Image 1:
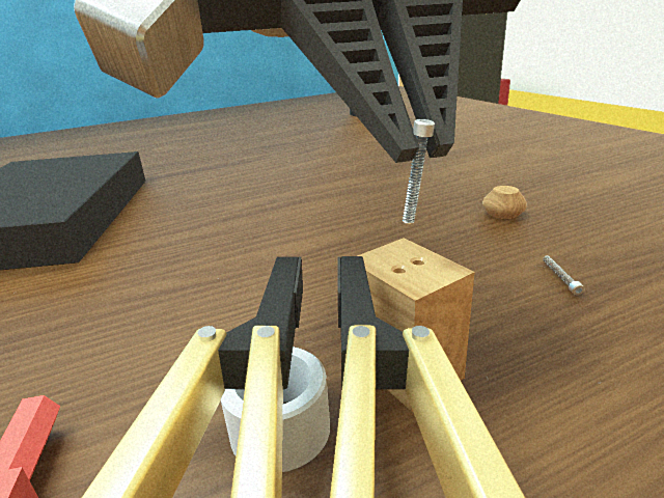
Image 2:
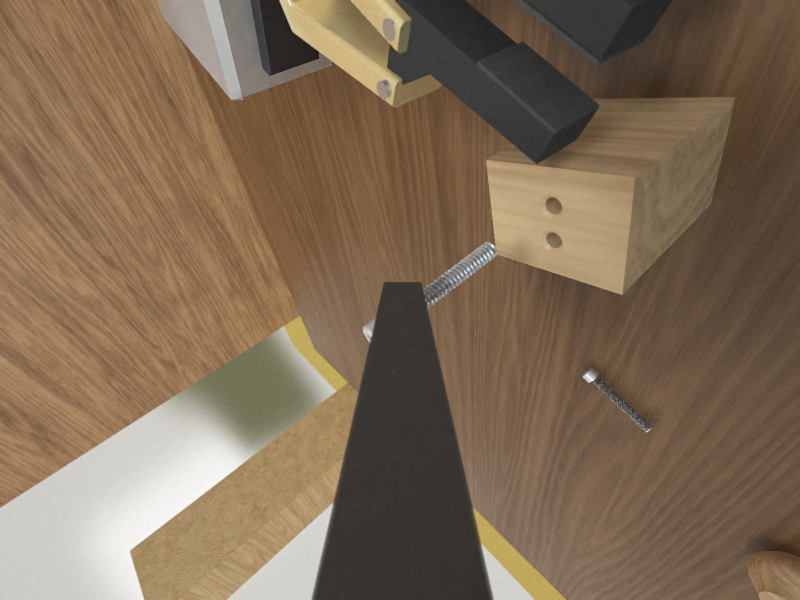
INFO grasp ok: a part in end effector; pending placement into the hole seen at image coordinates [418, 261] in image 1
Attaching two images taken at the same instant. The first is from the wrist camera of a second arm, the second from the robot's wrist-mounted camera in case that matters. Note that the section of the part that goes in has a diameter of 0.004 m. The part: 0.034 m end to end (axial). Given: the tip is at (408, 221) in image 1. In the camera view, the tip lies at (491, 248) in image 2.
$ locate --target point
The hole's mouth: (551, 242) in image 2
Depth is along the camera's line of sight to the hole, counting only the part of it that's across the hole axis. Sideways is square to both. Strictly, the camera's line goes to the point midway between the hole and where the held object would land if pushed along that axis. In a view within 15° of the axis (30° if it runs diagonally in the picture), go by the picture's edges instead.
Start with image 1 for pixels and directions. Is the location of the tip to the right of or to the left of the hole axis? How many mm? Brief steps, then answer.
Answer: Tip at (408, 221), hole at (418, 261)
Gap along the axis ≈ 19.0 mm
Pushed straight in, it lands at (407, 270)
Its miss has a component of 10.9 px left
Scale that way ≈ 2.8 px/mm
Offset = 10.9 / 2.8 = 3.9 mm
Answer: 3.9 mm left
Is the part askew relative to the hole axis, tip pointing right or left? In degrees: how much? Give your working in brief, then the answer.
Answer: Tip at (408, 221)
30 mm back along its center line: (422, 132)
If it were straight, that would be at (409, 132)
The difference has a component of 13.0 px right
At about 3.3 px/mm, that's 13.0 / 3.3 = 3.9 mm
Its tail end leans asin(3.9 / 30) = 7° that way, so its tip points left
Answer: 7° left
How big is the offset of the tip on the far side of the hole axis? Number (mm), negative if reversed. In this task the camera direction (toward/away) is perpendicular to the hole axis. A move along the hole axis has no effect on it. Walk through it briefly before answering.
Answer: Image 1: tip at (408, 221), hole at (418, 261)
Image 2: tip at (491, 248), hole at (551, 242)
Let g be the gap along the axis, d the offset away from image 1's camera, and s the offset to the right in image 1
s ≈ -3.9 mm
In image 1 it looks 13.1 mm out along the axis: 0.88 g + 0.48 d + 0.01 s = 13.1
In image 2 it looks -7.1 mm across the axis (down is positive): 1.0 d - 0.03 s = -7.1
Solving: g = 18.9 mm, d = -7.2 mm
Answer: -7.2
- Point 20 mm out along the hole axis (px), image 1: (420, 210)
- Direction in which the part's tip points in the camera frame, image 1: [-0.07, 0.88, 0.47]
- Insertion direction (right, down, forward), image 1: [0.06, 0.89, 0.45]
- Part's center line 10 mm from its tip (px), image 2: (458, 273)
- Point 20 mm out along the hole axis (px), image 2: (500, 283)
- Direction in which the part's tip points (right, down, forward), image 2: [0.77, -0.57, 0.30]
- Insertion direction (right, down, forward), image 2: [0.74, -0.52, 0.42]
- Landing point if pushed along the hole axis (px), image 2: (542, 211)
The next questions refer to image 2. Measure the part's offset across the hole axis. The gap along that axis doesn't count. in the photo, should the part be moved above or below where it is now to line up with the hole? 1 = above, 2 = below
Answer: 2
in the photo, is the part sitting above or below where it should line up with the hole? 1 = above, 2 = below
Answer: 1
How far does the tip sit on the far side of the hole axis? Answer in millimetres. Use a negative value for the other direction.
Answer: -3.7
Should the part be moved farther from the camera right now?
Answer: Yes
